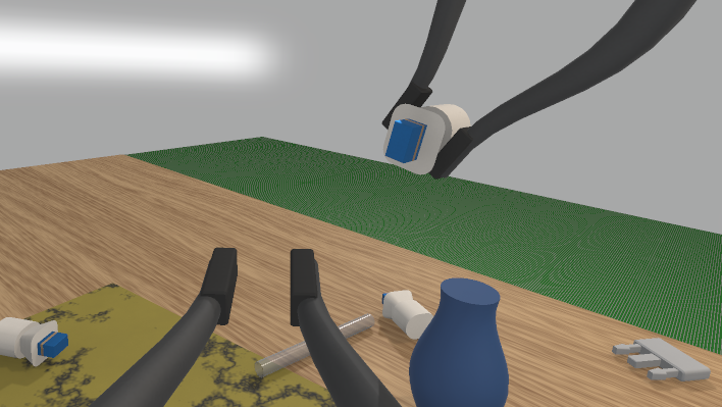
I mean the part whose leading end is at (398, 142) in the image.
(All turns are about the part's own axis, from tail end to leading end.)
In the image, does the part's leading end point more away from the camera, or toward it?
Toward
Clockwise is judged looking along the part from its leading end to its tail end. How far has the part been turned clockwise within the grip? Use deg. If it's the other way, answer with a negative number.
-23.3
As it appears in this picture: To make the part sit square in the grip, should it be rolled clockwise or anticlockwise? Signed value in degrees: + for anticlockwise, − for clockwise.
-23.3
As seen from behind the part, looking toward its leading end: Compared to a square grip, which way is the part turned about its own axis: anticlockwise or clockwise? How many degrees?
Clockwise, 23.3 deg
